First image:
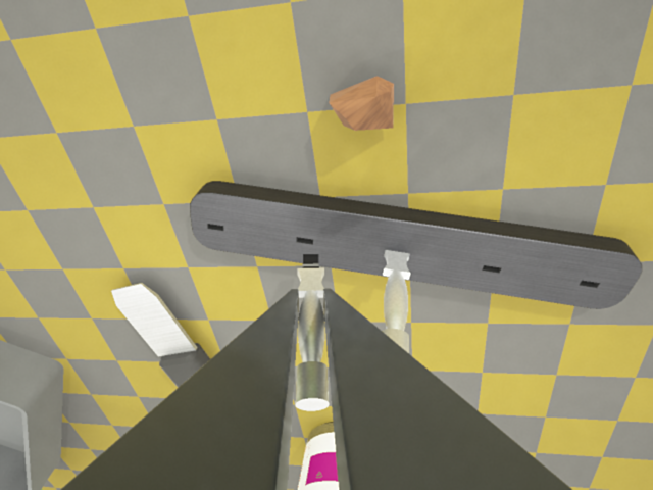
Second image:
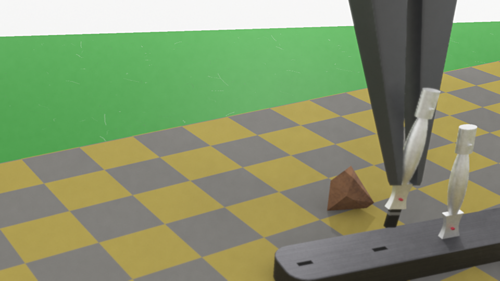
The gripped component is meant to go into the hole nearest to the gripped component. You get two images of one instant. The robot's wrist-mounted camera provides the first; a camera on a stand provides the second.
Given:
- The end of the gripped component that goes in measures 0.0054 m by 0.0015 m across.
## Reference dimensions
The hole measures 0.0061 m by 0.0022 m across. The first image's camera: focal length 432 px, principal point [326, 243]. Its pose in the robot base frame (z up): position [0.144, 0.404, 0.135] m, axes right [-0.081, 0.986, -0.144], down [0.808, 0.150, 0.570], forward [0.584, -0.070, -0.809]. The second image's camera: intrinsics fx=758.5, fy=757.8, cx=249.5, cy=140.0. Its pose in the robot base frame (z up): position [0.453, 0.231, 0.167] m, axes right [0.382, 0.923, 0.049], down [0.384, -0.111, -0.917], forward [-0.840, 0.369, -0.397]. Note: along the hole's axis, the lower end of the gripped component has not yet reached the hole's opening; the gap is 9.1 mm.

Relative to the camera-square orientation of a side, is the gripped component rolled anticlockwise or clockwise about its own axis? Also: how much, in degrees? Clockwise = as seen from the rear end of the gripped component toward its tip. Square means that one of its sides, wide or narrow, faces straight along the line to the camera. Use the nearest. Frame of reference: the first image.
0 degrees
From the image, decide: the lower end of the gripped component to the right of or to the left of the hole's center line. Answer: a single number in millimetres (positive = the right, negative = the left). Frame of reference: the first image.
3.5
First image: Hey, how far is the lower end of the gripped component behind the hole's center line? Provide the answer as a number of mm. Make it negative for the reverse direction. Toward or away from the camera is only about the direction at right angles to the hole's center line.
-1.4
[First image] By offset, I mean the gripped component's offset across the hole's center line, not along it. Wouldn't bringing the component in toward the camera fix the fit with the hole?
No
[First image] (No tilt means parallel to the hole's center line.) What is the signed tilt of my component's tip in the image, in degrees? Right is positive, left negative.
-10°
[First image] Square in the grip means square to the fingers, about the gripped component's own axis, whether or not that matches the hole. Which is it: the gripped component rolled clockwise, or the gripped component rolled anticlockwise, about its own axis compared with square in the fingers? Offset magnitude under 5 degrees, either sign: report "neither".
neither
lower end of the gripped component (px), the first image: [310, 255]
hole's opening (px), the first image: [304, 240]
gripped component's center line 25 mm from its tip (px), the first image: [311, 307]
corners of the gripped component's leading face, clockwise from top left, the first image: [302, 254], [318, 253], [318, 257], [303, 257]
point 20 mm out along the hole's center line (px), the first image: [293, 275]
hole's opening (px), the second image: [379, 248]
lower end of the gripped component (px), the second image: [389, 226]
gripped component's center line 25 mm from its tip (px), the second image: [407, 169]
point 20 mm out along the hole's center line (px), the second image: [385, 204]
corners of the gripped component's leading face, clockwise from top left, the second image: [383, 226], [393, 225], [396, 227], [385, 227]
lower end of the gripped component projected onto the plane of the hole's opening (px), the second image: [386, 246]
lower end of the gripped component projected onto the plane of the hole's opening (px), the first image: [315, 240]
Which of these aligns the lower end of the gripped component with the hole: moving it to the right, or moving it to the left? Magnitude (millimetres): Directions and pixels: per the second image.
2.6 mm left
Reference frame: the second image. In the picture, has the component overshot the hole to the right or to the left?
It has overshot to the right.
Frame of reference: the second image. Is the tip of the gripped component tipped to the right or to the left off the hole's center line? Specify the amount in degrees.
8 degrees left
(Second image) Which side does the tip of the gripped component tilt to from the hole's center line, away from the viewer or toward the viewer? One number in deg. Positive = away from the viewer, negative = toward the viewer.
-6
